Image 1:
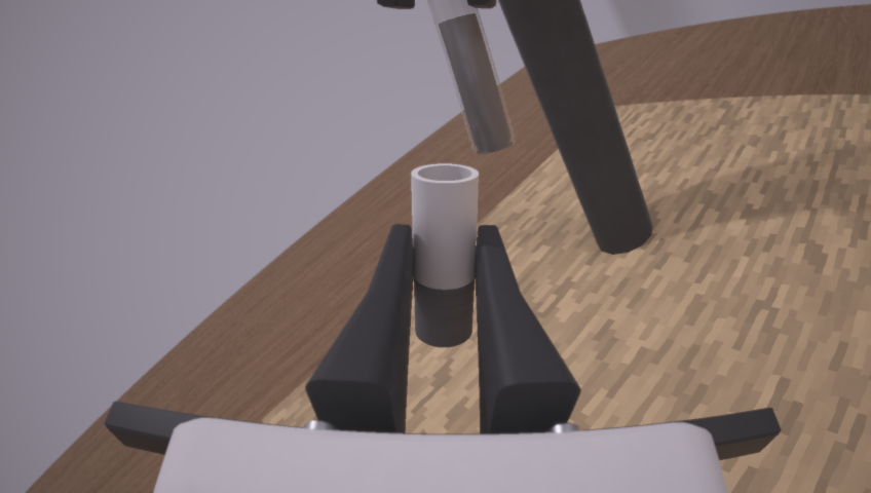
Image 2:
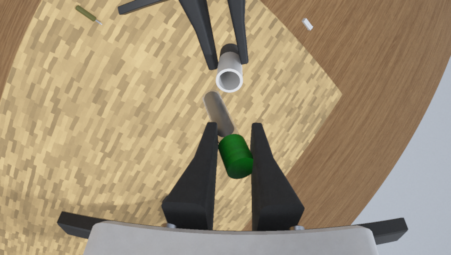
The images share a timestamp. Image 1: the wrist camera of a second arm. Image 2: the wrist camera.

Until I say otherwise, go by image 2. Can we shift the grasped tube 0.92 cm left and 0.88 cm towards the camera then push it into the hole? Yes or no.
No. That move goes the wrong way. Swing the grasped tube's tail end 17° left and 2° away from the camera, pivoting on its leading end. Move the grasped tube 0.92 cm right and 0.88 cm towards the camera. Then guide it straight in.
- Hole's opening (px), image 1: [444, 172]
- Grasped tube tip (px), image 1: [494, 147]
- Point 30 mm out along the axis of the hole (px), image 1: [445, 36]
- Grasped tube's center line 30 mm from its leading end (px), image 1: [457, 22]
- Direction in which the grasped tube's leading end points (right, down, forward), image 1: [0.29, 0.89, 0.35]
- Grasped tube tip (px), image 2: [210, 96]
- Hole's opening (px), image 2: [229, 80]
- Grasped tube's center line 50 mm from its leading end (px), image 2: [237, 159]
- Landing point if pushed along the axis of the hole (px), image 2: [211, 92]
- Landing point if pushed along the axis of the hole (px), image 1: [494, 166]
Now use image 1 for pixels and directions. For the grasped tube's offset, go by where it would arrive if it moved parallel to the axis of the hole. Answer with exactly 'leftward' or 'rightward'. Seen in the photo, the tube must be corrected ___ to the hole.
leftward
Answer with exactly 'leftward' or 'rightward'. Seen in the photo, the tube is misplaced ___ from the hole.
rightward
